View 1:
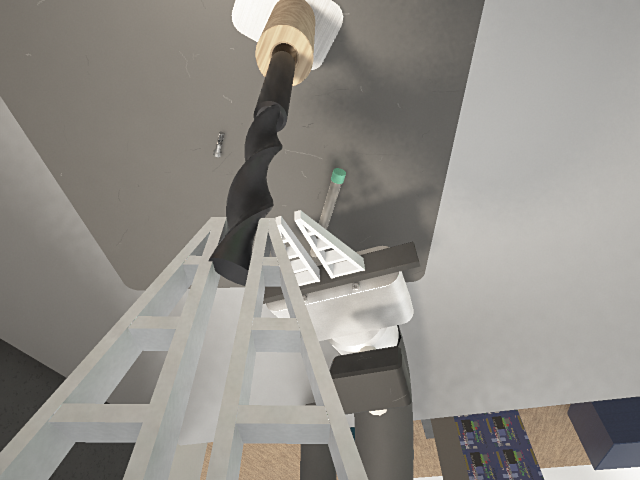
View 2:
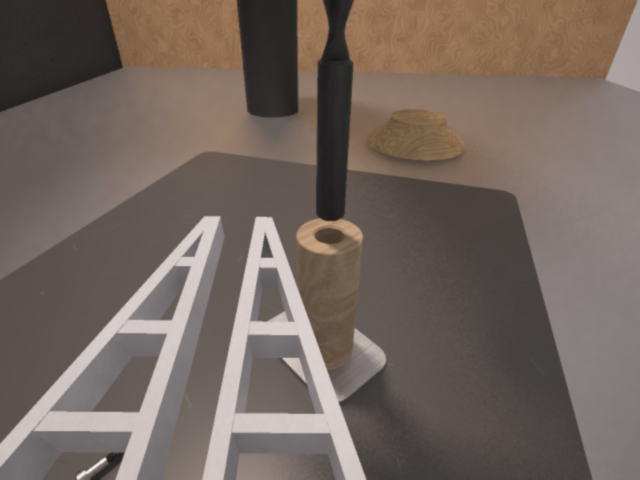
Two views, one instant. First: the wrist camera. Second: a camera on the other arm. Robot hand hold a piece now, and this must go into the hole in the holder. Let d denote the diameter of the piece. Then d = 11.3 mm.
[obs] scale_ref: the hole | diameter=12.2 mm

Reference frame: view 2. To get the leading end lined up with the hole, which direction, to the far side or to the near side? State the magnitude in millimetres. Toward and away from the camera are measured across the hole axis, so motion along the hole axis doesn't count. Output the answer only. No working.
0 mm
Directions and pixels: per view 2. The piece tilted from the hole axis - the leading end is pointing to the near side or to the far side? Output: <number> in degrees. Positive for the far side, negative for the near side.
0
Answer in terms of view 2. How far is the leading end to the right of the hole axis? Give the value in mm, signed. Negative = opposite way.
0
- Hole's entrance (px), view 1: (284, 57)
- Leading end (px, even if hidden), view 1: (282, 64)
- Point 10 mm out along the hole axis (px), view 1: (282, 65)
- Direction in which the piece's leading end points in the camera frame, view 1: [0.00, -0.68, 0.73]
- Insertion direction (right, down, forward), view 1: [0.00, -0.68, 0.73]
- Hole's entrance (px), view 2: (329, 234)
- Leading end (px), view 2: (330, 215)
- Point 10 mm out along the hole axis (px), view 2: (330, 212)
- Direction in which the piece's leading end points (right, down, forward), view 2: [-0.02, 0.83, 0.56]
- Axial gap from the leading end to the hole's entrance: 9 mm
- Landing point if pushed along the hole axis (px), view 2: (329, 234)
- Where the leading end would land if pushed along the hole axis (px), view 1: (284, 57)
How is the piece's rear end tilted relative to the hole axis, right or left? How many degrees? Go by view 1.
0°
